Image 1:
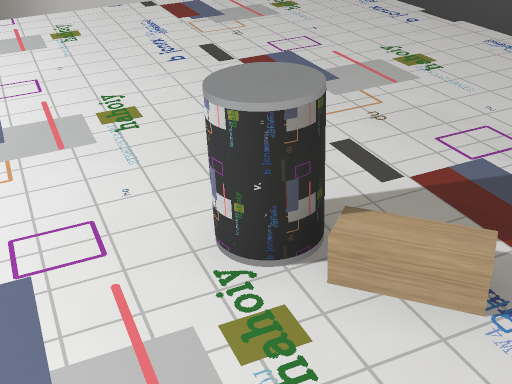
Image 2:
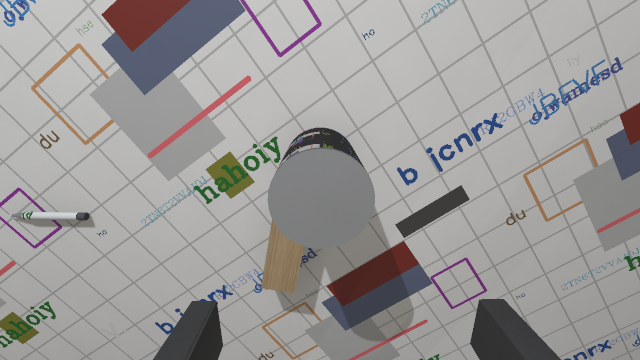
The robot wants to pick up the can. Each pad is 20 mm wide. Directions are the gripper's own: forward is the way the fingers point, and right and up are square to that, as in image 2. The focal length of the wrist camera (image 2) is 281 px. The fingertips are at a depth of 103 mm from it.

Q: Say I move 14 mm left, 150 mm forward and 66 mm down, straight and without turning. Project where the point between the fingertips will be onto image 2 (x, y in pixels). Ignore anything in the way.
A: (315, 253)

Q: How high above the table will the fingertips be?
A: 57 mm

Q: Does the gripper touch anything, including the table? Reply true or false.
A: false
